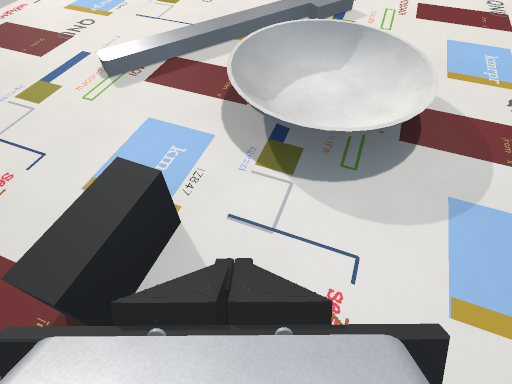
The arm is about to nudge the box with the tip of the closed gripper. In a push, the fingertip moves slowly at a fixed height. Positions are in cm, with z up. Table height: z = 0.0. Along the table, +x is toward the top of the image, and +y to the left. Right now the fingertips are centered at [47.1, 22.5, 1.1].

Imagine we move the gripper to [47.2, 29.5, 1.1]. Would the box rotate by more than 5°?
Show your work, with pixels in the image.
The push goes from [234, 275] to [80, 272].
In the image, it goes mostly left.
The center of mass is at [112, 243]. Projected to the push's height, it's at [120, 253].
The push's line passes below the center of mass.
Pushing left, below the center of mass, turns it clockwise.
Answer: Yes

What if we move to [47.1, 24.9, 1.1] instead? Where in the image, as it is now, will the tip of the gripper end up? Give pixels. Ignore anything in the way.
[180, 275]

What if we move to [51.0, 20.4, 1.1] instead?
[279, 202]

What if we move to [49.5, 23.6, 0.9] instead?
[215, 230]

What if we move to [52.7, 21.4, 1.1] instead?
[258, 179]
